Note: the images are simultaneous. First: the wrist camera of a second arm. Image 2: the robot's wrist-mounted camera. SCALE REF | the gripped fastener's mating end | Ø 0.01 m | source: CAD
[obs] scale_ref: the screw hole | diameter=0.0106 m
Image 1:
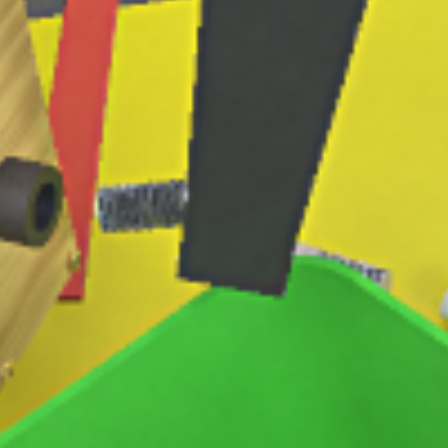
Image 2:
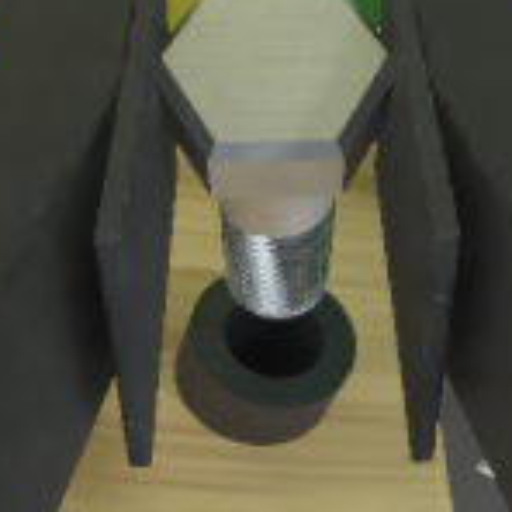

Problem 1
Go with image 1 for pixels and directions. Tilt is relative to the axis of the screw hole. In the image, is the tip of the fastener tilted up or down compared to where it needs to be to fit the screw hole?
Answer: down
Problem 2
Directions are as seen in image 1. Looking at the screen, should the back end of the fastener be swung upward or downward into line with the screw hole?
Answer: downward
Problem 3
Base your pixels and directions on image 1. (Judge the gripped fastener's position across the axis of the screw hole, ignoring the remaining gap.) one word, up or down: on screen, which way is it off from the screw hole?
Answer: up
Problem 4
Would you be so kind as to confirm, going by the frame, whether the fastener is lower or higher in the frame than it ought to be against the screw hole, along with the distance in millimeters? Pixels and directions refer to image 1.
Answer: Higher, 2.0 mm
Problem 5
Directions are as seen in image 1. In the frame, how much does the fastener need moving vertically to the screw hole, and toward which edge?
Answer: 2.0 mm, toward the bottom edge
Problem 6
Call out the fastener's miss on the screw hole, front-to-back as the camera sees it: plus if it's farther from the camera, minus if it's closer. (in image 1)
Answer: +1.5 mm
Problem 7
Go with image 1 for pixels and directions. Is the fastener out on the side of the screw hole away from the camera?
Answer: Yes
